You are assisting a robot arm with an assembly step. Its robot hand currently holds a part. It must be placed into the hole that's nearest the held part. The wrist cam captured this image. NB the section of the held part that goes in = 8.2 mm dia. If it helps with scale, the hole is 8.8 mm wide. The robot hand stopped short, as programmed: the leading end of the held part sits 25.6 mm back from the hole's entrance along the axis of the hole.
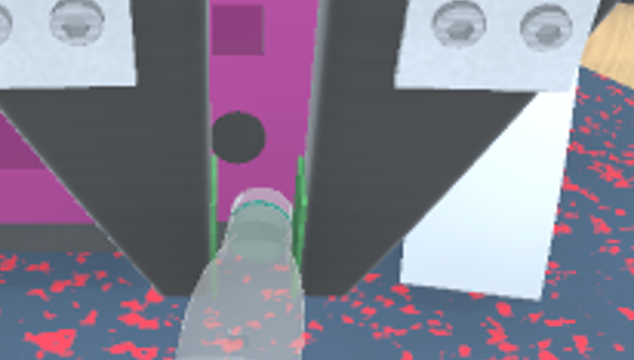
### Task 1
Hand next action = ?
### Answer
Swing the part's rear end 7 deg to the right, pivoting on its leading end. Move the part 0.0028 m to the left. Then push it straight in.
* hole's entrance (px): (237, 137)
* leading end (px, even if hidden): (262, 214)
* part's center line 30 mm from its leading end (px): (240, 345)
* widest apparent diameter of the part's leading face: 60 px
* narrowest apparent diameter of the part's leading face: 53 px
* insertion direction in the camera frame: [0.00, -0.48, 0.88]
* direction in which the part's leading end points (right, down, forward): [0.12, -0.47, 0.88]
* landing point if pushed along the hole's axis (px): (256, 138)
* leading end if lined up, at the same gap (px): (240, 213)
